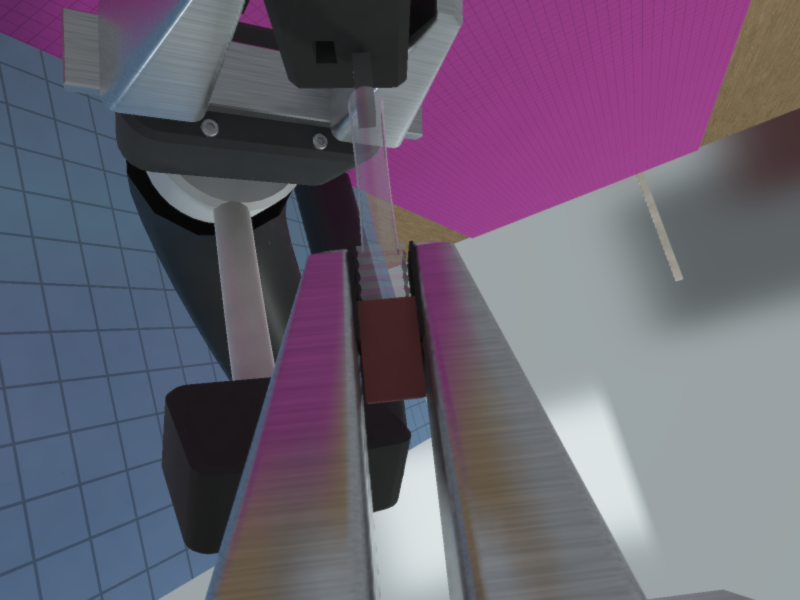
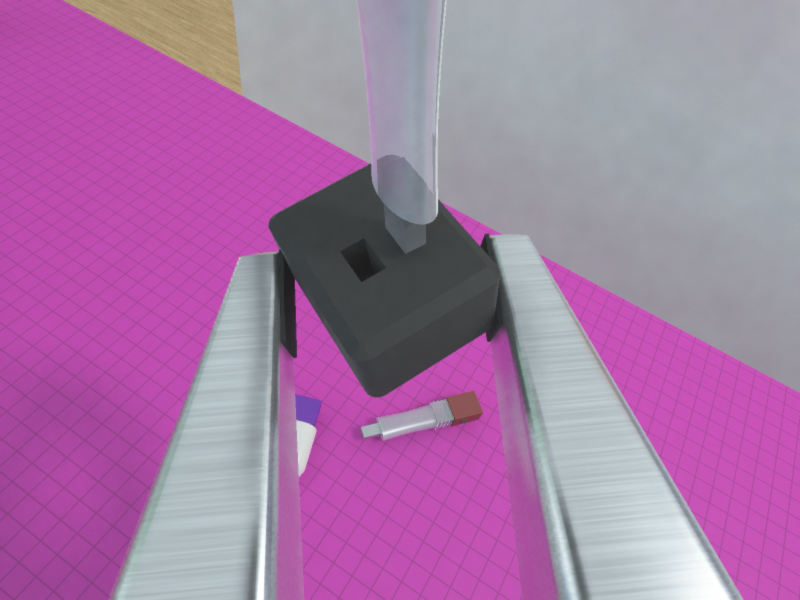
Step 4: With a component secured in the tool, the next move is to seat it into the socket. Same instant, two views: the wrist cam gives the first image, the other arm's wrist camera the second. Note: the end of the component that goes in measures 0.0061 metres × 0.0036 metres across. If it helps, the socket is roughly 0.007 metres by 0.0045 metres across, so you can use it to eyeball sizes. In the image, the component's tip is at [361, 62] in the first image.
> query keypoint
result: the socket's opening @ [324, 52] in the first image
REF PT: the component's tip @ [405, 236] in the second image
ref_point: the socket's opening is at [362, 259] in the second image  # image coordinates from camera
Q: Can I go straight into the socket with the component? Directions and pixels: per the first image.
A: Not yet. Tilt the component's back end 4.8° to the left, pivoting on its tip. Shift the component 0.007 m to the left. Then slide it straight in.

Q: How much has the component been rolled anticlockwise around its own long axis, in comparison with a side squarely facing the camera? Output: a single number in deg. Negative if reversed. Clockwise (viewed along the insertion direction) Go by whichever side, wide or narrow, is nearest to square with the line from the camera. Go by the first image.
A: -1.4
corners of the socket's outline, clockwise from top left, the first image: [311, 41], [333, 41], [337, 63], [315, 63]
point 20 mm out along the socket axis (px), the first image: [323, 143]
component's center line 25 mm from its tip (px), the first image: [372, 174]
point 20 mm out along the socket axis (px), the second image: [337, 170]
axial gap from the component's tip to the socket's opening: 0.001 m
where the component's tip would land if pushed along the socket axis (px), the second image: [406, 241]
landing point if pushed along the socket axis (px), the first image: [361, 56]

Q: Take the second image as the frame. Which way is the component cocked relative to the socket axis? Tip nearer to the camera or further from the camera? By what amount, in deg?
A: nearer, 2.0°

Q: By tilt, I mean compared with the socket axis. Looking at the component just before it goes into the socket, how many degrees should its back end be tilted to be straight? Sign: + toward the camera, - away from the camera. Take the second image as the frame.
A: +2.0°
